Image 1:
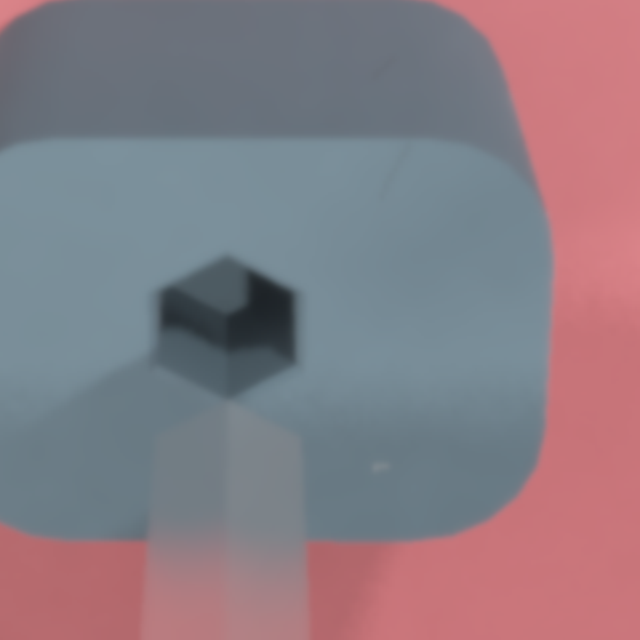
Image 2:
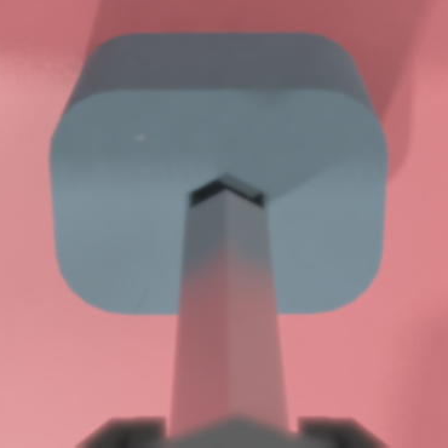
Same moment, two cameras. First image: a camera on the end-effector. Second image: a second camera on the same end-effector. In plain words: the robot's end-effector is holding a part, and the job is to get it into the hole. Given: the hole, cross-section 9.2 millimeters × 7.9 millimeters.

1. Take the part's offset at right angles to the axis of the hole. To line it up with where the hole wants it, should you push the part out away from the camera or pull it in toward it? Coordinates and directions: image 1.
Pull in
